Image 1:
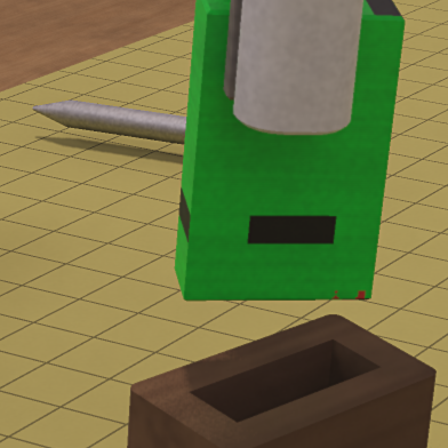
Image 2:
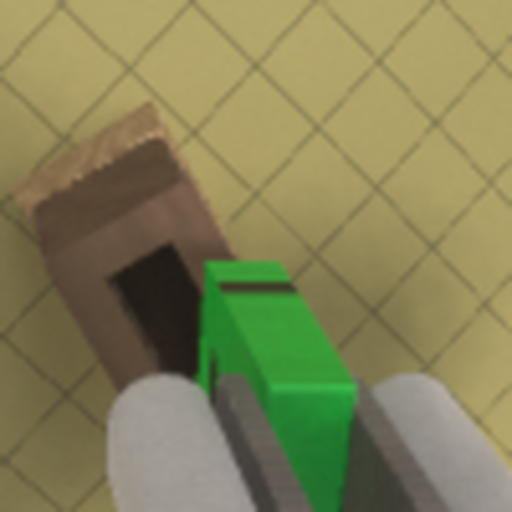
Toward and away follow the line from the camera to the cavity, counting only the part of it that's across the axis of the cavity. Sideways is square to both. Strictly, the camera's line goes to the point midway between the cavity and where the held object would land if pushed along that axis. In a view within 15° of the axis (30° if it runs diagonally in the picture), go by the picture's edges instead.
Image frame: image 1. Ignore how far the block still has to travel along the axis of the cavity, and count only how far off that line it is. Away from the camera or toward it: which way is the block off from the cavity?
away

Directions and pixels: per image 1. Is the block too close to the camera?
No.

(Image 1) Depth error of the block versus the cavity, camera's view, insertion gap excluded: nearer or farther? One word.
farther

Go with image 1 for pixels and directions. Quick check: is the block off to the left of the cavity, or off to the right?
It's off to the left.

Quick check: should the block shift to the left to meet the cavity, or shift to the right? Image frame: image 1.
It should shift to the right.

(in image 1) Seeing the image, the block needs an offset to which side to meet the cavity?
The right

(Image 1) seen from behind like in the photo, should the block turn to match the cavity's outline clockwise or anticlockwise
anticlockwise
